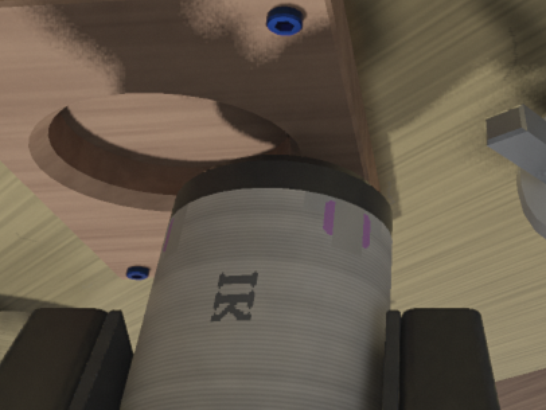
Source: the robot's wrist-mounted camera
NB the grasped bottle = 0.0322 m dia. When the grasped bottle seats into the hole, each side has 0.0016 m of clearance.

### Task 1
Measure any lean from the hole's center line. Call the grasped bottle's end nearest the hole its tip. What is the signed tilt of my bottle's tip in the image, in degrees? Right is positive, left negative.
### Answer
3°
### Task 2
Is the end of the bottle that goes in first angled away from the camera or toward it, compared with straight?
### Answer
away
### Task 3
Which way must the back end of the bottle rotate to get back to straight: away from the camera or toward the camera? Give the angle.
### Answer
Away from the camera, 3°
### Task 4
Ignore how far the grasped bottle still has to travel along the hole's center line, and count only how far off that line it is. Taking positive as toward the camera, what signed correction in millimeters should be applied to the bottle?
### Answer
+1.1 mm
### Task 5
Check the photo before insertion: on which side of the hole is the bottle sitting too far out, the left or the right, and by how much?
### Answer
The right, 17.8 mm
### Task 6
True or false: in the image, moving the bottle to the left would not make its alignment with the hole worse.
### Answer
True
